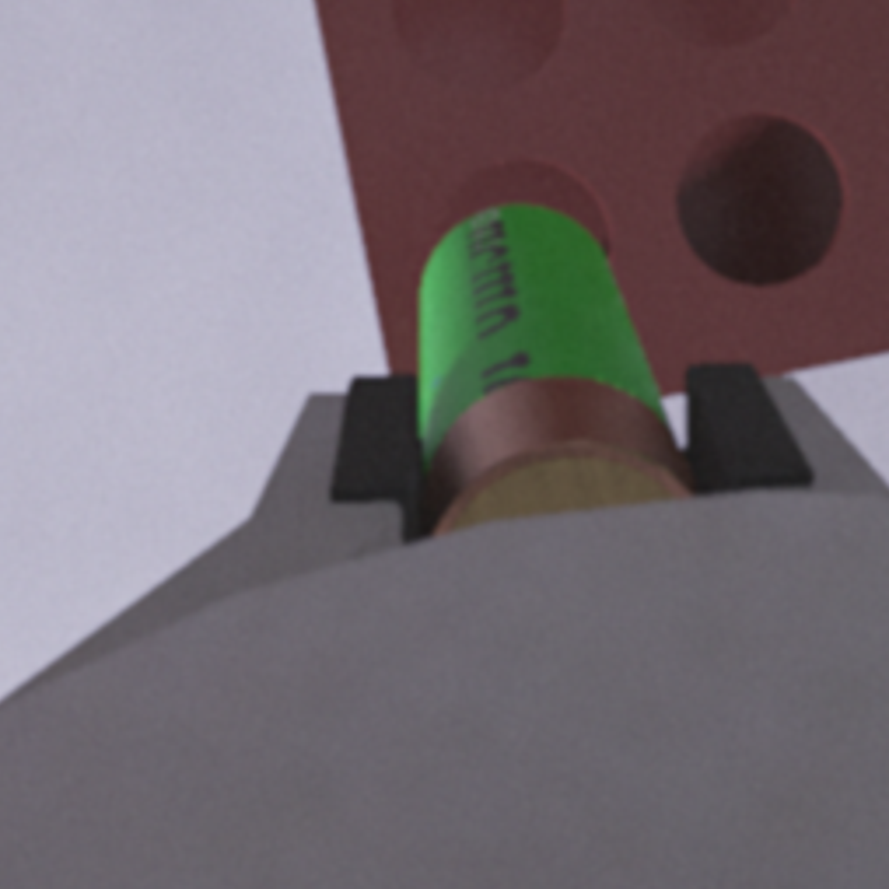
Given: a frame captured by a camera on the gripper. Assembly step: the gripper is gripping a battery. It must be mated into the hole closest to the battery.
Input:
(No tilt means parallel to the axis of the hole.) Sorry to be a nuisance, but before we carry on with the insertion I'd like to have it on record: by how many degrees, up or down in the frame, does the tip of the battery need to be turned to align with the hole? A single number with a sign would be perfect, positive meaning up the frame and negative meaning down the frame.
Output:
-15°
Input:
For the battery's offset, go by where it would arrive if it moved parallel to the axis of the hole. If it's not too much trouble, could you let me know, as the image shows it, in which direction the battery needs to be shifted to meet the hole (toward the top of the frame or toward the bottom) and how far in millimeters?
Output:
Toward the top of the frame, 6 mm
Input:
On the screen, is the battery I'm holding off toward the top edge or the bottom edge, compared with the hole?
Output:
bottom
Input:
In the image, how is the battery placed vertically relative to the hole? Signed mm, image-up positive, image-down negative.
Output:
-6 mm
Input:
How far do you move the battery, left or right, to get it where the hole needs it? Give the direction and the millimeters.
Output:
3 mm right
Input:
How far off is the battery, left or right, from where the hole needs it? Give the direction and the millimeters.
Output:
3 mm left
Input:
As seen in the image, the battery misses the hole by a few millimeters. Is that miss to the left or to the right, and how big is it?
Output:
To the left, 3 mm
